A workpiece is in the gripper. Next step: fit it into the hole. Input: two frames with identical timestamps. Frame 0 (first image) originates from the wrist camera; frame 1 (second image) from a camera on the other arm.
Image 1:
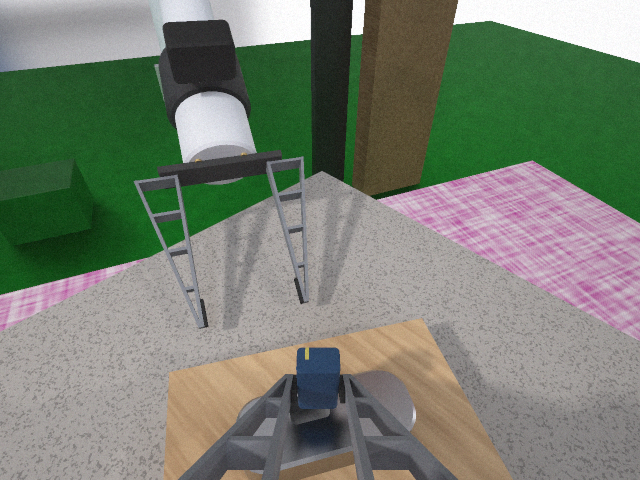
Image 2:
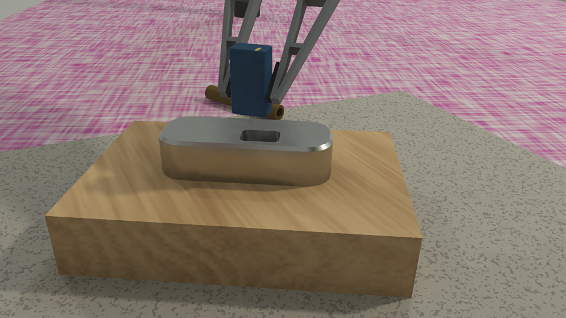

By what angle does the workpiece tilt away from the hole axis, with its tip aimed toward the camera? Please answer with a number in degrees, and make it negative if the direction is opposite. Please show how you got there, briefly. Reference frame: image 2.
If it were straight, the workpiece would be seen about 69° from end-on
It's seen about 69° from end-on
Its back end leans 69 - 69 = 0°
Answer: 0
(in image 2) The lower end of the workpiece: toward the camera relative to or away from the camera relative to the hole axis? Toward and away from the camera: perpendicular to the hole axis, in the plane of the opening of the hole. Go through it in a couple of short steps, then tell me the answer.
Image 2: tip at (252, 111), hole at (260, 135)
Image 1: tip at (317, 396), hole at (308, 407)
Let g be the gap along the axis, d the offset away from image 2's camera, and s the offset to the right in image 2
s ≈ -3.6 mm
In image 2 it looks 11.0 mm out along the axis: 0.91 g + 0.41 d = 11.0
In image 1 it looks 4.1 mm out along the axis: 0.42 g - 0.86 d - 0.29 s = 4.1
Solving: g = 11.2 mm, d = 1.9 mm
Answer: Away
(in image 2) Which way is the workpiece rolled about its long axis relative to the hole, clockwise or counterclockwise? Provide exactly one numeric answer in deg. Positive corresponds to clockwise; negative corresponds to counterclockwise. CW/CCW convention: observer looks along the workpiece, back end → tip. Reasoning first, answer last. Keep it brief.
Across its tip, its midline runs from (235, 109) to (269, 113)
Matched to the hole, that would run from (233, 110) to (270, 112)
So it's rolled about 14° clockwise
Answer: 14
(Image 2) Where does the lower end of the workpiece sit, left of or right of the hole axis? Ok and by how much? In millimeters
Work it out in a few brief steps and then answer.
Tip at (252, 111), hole at (260, 135)
Gap along the axis ≈ 11.2 mm
Pushed straight in, it lands at (252, 134)
Its miss has a component of 7.9 px left
Scale that way ≈ 2.16 px/mm
Offset = 7.9 / 2.16 = 3.7 mm
Answer: Left, 3.7 mm
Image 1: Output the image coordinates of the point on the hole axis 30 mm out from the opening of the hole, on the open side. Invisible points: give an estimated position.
(307, 373)
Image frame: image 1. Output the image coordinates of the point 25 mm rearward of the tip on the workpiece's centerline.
(318, 366)
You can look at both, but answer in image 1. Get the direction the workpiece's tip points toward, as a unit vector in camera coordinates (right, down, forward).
[-0.01, 0.75, 0.66]
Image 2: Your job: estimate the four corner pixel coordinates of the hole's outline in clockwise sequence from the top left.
(242, 129), (280, 131), (278, 142), (238, 140)
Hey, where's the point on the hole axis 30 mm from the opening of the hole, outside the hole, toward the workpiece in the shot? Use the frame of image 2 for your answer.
(259, 72)
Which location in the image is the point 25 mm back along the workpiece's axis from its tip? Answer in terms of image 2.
(250, 57)
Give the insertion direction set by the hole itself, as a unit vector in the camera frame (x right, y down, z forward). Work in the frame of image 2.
[-0.02, 0.89, 0.45]
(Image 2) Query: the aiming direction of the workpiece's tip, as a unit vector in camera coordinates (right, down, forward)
[-0.01, 0.89, 0.45]
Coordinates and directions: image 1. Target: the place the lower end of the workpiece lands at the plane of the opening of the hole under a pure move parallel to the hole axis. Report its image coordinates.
(317, 408)
